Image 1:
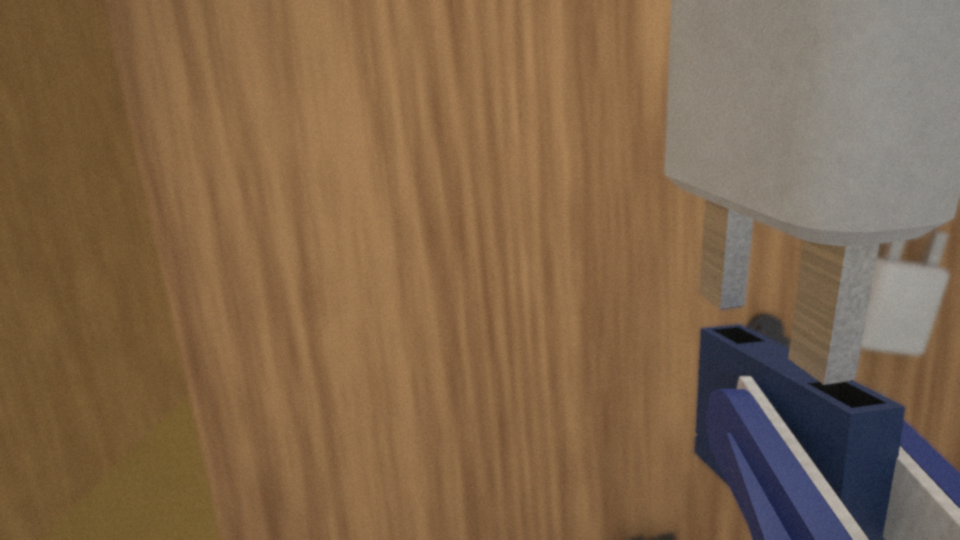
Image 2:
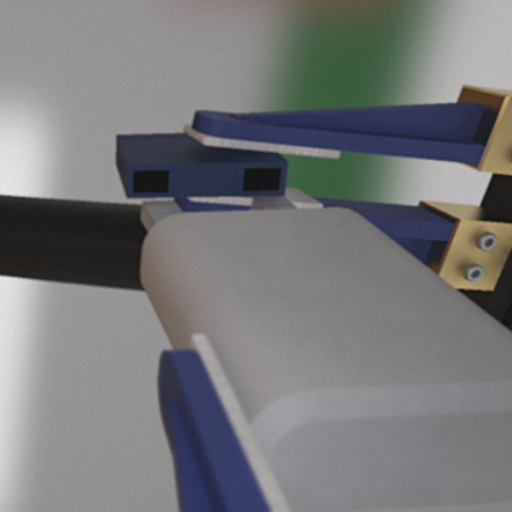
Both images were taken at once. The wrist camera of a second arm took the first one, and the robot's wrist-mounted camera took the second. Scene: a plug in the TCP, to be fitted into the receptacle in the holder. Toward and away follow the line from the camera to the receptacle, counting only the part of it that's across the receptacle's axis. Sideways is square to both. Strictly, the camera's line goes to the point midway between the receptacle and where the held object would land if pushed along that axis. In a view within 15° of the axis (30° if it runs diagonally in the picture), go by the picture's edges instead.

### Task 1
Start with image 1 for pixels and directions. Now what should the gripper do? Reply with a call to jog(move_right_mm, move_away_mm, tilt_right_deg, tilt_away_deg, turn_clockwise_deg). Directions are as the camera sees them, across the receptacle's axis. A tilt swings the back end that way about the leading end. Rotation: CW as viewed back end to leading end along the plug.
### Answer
jog(2.9, 2.6, -2, 7, -2)
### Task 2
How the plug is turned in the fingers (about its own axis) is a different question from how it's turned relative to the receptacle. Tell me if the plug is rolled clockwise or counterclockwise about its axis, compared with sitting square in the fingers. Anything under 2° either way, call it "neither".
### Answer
neither
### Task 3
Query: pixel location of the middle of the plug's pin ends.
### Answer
[764, 332]
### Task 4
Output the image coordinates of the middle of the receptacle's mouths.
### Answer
[784, 360]
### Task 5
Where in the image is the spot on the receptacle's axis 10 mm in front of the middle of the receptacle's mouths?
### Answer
[790, 292]
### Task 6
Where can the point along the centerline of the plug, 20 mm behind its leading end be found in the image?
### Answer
[779, 192]
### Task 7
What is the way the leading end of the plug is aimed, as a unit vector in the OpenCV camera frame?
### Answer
[0.07, 0.93, 0.35]
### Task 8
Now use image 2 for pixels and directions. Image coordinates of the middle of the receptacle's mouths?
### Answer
[206, 180]
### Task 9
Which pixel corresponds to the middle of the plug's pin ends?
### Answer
[211, 206]
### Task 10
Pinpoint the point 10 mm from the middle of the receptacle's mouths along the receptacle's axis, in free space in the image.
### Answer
[217, 198]
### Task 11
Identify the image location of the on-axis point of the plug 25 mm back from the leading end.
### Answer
[264, 269]
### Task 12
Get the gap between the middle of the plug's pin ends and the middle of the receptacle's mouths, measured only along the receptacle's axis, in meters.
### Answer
0.0047
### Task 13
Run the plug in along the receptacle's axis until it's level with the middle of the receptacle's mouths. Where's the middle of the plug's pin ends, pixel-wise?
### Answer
[206, 198]
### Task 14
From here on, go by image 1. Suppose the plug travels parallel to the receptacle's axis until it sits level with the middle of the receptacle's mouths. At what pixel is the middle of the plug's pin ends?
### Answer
[761, 363]
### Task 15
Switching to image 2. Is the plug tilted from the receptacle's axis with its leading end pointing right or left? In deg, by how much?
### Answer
7.0° left
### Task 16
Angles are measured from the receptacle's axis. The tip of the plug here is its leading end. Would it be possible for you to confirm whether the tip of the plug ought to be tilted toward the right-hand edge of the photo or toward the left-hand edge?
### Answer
It ought to be tilted toward the right-hand edge.
